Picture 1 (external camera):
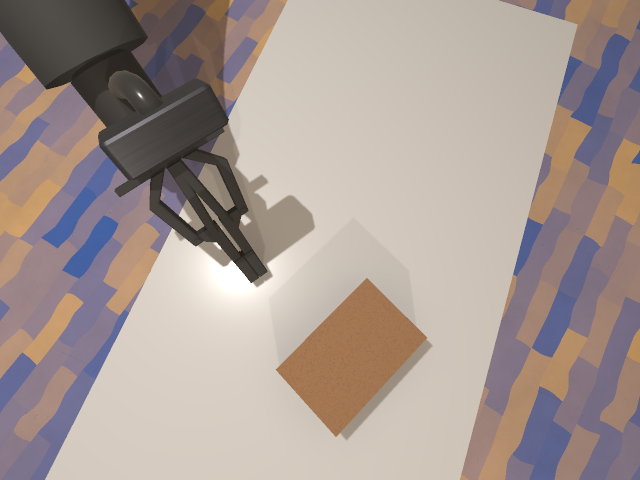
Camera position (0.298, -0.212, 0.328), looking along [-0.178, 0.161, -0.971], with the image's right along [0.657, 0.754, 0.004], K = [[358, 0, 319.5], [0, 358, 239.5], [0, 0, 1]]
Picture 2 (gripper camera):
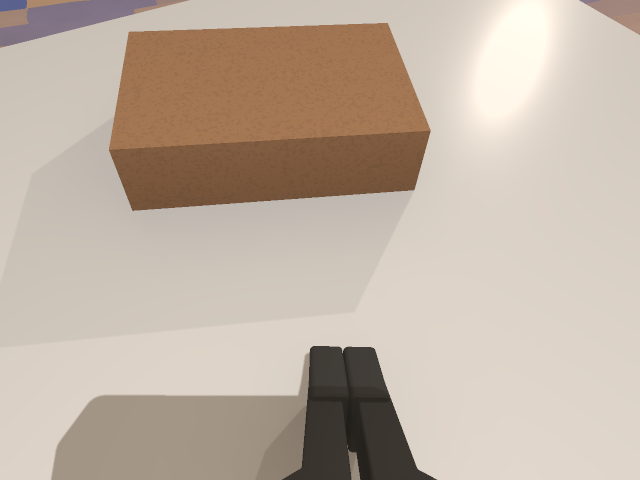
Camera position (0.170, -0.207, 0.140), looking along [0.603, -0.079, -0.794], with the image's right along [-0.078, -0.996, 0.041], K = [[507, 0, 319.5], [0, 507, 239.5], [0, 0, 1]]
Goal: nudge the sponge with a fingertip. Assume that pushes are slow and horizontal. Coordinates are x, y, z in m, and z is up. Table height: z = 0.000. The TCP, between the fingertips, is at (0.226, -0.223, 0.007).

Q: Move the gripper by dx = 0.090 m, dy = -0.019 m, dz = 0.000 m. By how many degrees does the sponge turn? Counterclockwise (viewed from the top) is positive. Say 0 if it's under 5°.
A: 18

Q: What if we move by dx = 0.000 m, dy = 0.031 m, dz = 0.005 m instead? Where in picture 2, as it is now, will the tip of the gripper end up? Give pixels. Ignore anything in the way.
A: (226, 370)

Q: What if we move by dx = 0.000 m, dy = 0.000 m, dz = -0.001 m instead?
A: (341, 372)

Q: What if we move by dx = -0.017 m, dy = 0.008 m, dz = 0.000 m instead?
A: (318, 436)
